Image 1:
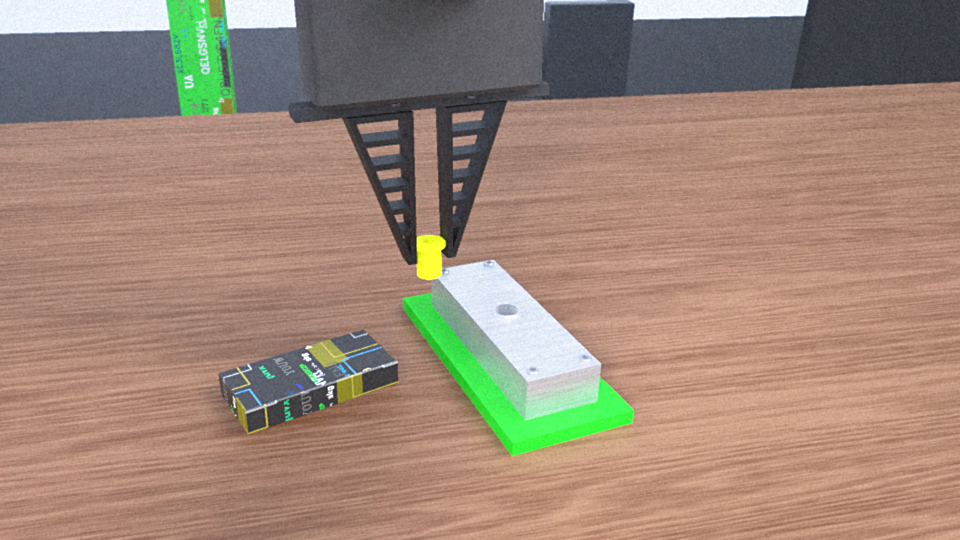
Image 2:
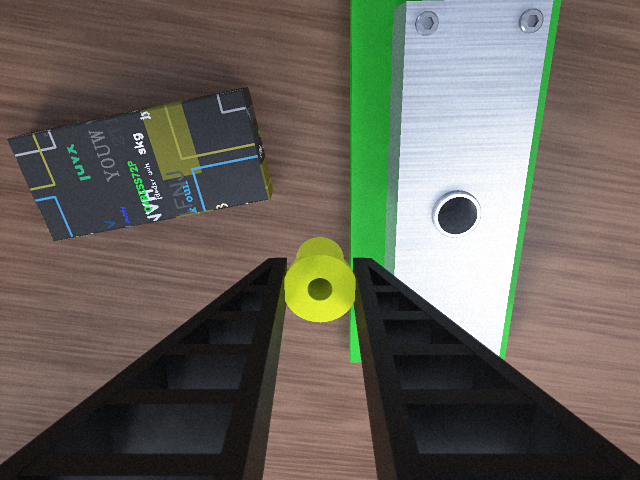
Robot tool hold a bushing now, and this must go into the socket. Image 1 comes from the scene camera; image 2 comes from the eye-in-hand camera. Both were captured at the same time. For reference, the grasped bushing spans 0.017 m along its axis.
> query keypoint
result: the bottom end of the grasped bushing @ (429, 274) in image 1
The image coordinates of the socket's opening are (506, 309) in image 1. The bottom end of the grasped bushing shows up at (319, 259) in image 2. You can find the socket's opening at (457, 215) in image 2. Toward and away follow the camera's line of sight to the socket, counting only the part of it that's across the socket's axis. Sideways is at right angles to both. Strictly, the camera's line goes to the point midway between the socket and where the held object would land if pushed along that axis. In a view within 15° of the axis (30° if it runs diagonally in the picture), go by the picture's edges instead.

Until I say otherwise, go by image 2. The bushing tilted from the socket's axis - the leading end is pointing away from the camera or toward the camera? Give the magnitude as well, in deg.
away, 2°

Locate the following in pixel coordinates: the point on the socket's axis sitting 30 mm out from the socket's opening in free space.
(493, 255)

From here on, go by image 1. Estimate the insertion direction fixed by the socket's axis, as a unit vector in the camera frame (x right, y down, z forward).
[-0.02, 0.89, 0.46]

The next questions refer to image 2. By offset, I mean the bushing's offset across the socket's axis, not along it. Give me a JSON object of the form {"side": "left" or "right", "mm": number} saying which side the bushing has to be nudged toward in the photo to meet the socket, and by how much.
{"side": "right", "mm": 39}

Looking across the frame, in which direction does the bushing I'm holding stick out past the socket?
To the left.

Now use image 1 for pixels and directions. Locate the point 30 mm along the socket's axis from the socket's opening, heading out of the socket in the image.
(509, 257)

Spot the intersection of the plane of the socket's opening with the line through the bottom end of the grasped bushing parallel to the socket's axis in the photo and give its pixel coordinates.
(429, 325)

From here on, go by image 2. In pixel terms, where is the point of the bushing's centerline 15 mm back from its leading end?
(319, 285)

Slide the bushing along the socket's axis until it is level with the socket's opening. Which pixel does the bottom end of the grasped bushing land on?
(318, 220)

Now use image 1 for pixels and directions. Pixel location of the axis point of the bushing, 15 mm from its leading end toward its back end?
(428, 245)
